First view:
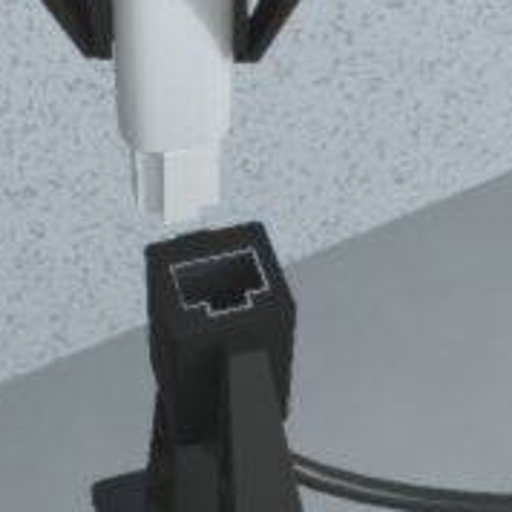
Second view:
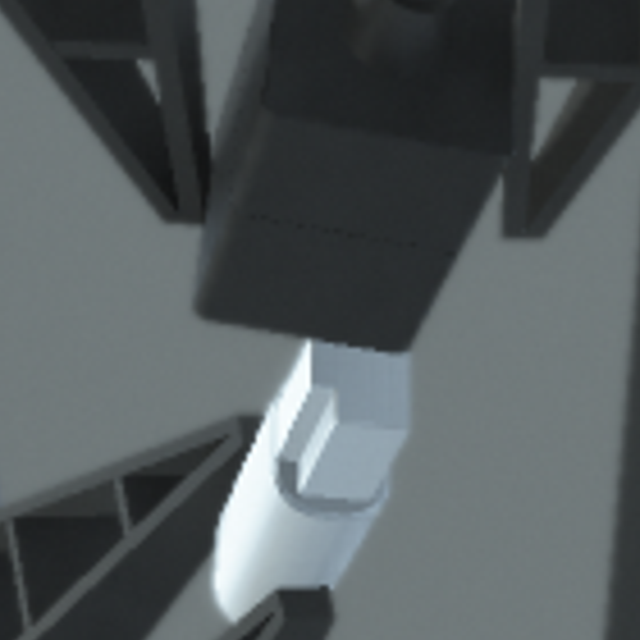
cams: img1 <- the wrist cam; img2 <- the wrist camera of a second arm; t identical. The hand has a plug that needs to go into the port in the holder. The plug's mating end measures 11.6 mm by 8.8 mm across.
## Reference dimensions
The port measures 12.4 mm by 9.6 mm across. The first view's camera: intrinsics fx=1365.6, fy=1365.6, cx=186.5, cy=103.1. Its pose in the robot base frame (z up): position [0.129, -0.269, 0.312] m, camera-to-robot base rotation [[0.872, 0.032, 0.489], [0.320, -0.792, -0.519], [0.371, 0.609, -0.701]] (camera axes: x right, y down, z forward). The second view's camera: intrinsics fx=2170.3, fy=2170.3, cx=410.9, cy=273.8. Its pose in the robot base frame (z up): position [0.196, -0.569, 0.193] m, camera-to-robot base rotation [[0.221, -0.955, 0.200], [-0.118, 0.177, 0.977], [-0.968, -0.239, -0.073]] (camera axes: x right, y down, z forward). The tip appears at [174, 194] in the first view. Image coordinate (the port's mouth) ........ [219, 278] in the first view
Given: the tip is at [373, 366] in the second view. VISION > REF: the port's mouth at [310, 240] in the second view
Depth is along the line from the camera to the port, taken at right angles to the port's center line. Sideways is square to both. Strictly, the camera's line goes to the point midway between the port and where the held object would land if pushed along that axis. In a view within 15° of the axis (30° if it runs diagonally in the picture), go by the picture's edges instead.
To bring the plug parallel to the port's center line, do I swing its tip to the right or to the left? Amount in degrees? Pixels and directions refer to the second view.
0.4 degrees left
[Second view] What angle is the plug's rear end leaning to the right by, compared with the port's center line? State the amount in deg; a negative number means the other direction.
-0.4
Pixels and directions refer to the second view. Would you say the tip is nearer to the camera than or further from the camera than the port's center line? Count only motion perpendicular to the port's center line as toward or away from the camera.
Nearer
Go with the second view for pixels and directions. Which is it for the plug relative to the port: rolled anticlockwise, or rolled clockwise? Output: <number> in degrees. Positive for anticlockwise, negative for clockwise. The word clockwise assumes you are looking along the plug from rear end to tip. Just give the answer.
-3.8
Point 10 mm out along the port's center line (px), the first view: [219, 234]
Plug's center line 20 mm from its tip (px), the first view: [173, 96]
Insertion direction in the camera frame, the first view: [0.01, 0.71, 0.71]
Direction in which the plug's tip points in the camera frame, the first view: [0.00, 0.70, 0.71]
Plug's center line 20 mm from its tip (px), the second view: [321, 465]
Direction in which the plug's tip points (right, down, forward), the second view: [0.26, -0.50, -0.83]
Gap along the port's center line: 11.0 mm
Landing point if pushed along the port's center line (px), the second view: [405, 303]
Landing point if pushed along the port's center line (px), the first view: [175, 242]
